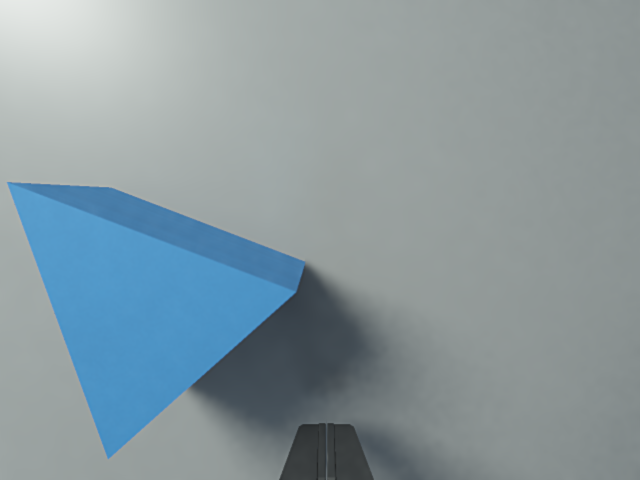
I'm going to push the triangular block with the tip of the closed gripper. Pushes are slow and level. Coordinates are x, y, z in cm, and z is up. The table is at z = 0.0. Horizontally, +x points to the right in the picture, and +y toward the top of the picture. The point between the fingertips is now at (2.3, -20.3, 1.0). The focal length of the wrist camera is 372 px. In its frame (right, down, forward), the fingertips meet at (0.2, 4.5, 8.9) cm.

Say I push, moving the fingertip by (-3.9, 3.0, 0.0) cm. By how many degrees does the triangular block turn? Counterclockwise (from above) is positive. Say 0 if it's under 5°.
-42
